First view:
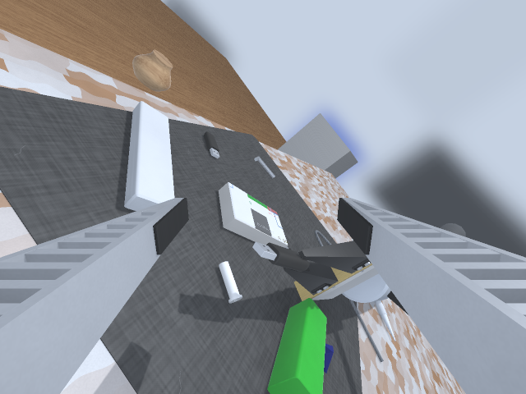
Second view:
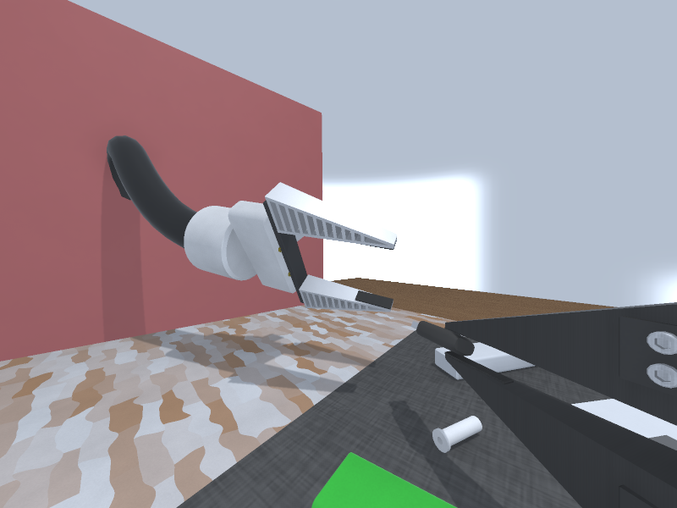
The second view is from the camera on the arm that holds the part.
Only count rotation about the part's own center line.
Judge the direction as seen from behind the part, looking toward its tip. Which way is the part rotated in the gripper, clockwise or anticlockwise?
Clockwise

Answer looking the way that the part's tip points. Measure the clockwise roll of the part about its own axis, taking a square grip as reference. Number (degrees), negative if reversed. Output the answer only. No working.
26

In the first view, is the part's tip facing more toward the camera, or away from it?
Toward

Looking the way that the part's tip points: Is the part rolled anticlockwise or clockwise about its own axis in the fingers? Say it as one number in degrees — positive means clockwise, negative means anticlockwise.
26

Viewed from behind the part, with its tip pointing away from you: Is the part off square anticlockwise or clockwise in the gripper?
Clockwise
